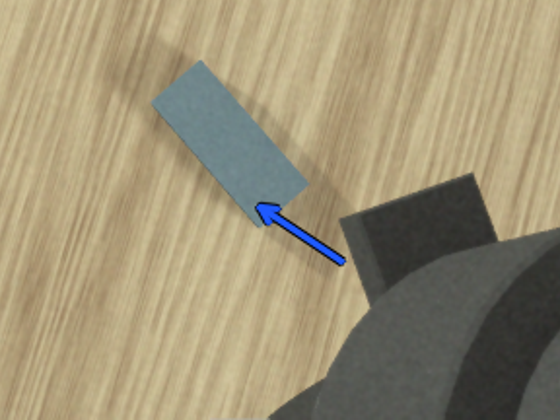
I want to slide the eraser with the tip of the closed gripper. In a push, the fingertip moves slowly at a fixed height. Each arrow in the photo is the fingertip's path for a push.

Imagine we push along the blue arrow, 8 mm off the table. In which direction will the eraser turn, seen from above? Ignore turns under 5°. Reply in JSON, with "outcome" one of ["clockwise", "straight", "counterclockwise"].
{"outcome": "clockwise"}

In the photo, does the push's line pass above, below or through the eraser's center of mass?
Below it

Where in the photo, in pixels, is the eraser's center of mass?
[229, 144]
